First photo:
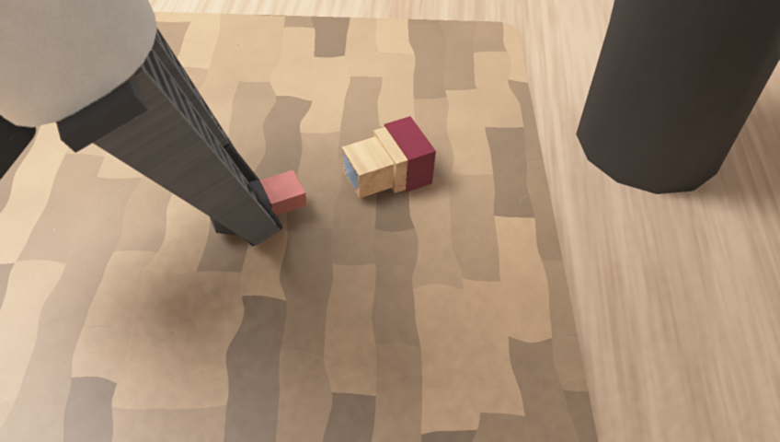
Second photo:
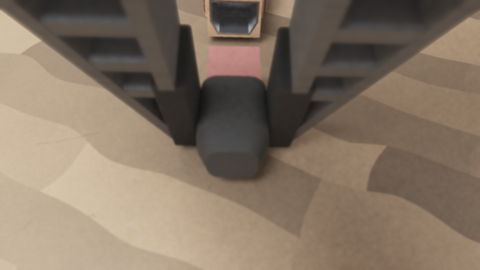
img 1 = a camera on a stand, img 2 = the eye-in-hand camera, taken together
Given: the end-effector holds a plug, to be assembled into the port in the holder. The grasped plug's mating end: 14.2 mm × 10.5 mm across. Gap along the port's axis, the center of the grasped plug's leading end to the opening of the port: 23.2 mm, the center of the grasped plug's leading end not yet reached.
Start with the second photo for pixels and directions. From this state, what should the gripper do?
It's lined up and straight, so guide it straight in.
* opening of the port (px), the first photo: (350, 172)
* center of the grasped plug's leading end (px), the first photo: (300, 189)
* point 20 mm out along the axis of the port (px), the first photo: (307, 186)
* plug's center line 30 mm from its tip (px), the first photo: (231, 211)
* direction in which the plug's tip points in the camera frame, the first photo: [0.90, -0.32, 0.30]
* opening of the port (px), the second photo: (234, 18)
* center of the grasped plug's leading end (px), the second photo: (234, 60)
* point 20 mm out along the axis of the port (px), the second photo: (233, 54)
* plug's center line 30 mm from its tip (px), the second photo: (232, 137)
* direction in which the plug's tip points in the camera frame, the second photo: [0.00, -0.75, 0.66]
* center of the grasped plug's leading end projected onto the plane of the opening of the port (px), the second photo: (235, 18)
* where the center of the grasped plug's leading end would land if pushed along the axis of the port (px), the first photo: (350, 173)
